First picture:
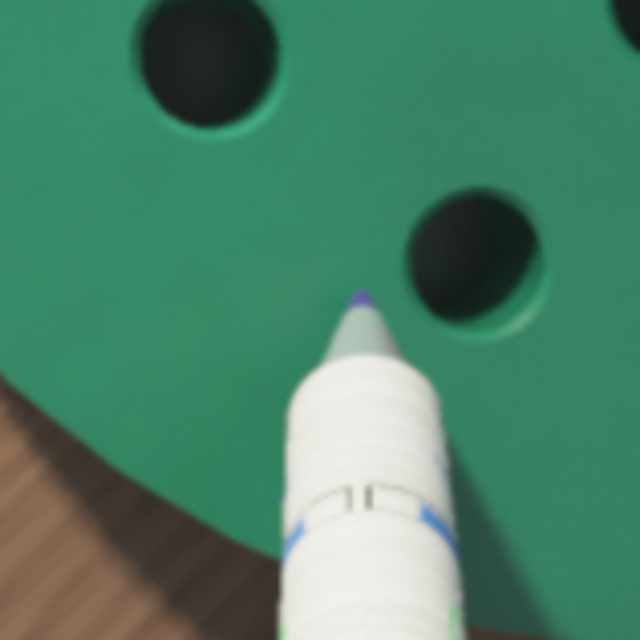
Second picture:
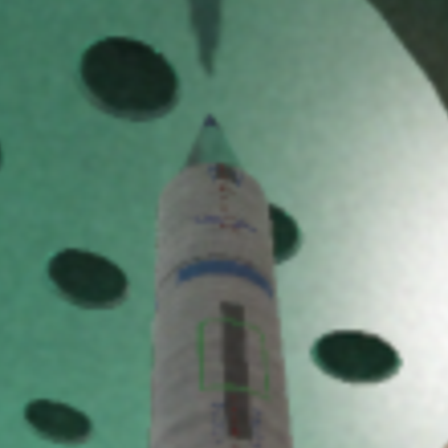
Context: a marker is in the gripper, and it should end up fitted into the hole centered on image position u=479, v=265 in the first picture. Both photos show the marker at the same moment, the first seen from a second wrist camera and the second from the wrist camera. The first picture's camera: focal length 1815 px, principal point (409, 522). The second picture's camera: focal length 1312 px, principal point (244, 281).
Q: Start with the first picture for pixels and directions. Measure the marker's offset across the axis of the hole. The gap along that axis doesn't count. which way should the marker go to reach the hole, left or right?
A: right
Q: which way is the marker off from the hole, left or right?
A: left
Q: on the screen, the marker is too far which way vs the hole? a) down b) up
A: a
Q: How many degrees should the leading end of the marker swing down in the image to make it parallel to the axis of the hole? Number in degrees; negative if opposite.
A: 21
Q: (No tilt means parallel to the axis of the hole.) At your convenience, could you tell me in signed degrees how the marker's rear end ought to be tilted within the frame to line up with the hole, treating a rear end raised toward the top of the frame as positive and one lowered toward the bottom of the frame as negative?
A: +21°
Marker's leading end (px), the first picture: (362, 296)
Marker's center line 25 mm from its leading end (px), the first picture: (365, 399)
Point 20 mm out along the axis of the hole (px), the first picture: (510, 279)
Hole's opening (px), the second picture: (126, 80)
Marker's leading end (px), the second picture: (210, 119)
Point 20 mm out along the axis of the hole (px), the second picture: (96, 164)
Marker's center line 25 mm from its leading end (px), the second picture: (212, 194)
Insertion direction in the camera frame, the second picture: [0.18, -0.76, 0.62]
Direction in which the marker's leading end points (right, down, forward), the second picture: [-0.04, -0.55, 0.83]
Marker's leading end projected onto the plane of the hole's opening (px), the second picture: (215, 101)
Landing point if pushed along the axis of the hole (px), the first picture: (357, 292)
